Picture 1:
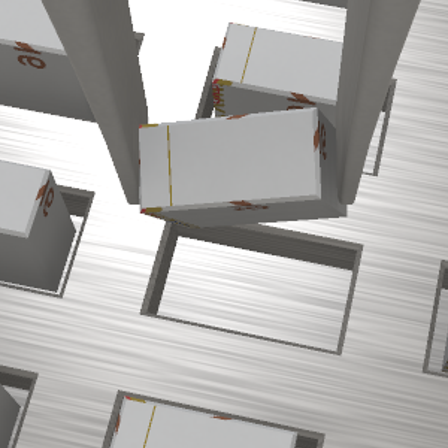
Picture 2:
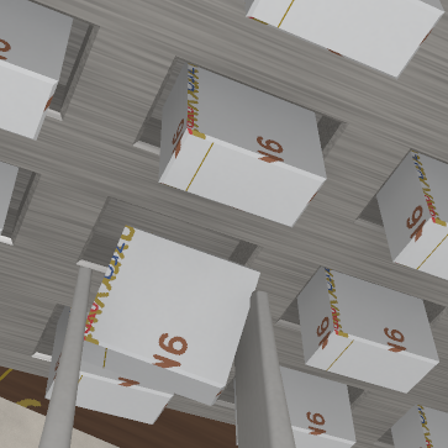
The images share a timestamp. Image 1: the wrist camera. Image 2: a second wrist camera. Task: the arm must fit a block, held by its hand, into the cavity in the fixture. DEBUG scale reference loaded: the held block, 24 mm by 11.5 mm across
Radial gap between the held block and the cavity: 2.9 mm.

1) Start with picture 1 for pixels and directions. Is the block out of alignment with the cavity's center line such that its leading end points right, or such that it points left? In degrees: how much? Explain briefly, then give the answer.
Leading end at [266, 184]
20 mm back along its center line: [229, 162]
If it were straight, that would be at [265, 109]
The difference has a component of 37.8 px left
At about 7.77 px/mm, that's 37.8 / 7.77 = 4.9 mm
Its back end leans asin(4.9 / 20) = 14° that way, so its leading end points right
Final answer: 14 degrees right

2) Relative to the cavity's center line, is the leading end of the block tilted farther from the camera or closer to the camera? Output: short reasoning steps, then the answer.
Leading end at [266, 184]
20 mm back along its center line: [229, 162]
If it were straight, that would be at [265, 109]
The difference has a component of 45.1 px closer to the camera
At about 6.76 px/mm, that's 45.1 / 6.76 = 6.7 mm
Its back end leans asin(6.7 / 20) = 20° that way, so its leading end points farther from the camera
Final answer: Farther

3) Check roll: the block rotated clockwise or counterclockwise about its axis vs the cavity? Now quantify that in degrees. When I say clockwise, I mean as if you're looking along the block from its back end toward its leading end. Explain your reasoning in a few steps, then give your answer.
Across its leading end, its midline runs from [264, 149] to [267, 219]
Matched to the cavity, that would run from [272, 149] to [260, 219]
So it's rolled about 12° counterclockwise
Final answer: 12 degrees counterclockwise

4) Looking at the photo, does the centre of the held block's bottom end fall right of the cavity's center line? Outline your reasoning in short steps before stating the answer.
Leading end at [266, 184], cavity at [252, 278]
Gap along the axis ≈ 11.2 mm
Pushed straight in, it lands at [266, 218]
Its miss has a component of 14.5 px right
Scale that way ≈ 6.36 px/mm
Offset = 14.5 / 6.36 = 2.3 mm
Final answer: Yes

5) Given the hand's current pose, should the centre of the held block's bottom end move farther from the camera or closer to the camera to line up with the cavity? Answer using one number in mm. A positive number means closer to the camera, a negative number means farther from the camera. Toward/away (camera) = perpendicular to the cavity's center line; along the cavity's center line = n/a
10.4
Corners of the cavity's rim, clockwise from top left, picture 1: [173, 211], [357, 248], [336, 349], [146, 310]
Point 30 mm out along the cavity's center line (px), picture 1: [249, 186]
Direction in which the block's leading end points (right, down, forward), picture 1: [0.24, 0.00, 0.97]
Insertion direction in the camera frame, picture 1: [0.00, 0.35, 0.94]
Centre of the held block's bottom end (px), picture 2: [189, 260]
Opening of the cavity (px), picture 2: [168, 255]
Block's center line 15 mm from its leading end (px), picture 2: [161, 336]
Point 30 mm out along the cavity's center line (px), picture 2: [164, 382]
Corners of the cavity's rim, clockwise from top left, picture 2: [110, 200], [258, 248], [220, 304], [80, 262]
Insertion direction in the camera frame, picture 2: [-0.01, -0.69, 0.73]
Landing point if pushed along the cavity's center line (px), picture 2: [189, 217]

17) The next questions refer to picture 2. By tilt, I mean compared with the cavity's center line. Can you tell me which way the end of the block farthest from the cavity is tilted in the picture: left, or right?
Left

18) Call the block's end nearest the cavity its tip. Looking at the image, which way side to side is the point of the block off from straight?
Right
